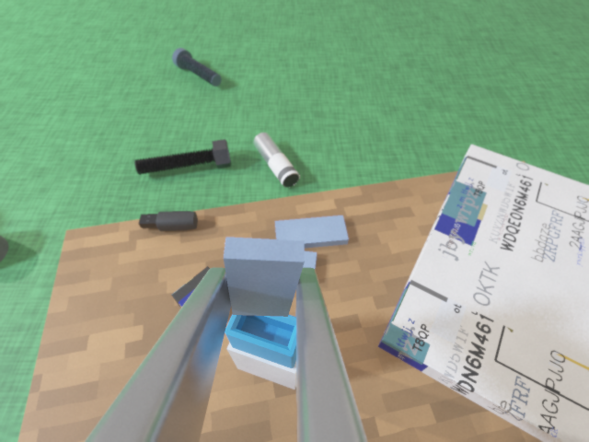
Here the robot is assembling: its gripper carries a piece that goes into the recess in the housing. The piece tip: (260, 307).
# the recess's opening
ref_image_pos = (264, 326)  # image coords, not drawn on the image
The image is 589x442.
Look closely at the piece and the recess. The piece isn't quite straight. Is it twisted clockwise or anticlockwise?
anticlockwise
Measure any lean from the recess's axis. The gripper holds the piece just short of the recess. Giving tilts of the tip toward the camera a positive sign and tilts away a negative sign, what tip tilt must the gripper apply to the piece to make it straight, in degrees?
+5.5°
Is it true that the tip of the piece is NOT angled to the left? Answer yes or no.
no
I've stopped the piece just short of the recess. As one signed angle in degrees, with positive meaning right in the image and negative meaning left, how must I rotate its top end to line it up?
-4.7°
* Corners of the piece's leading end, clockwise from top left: (234, 298), (288, 300), (288, 316), (232, 314)
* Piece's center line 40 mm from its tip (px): (264, 260)
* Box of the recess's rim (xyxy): [235, 308, 294, 345]
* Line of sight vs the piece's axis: 17.6°
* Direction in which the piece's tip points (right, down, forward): [-0.10, 0.52, 0.85]
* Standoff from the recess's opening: 19.0 mm
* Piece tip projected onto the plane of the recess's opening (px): (264, 325)
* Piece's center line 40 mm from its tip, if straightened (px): (249, 249)
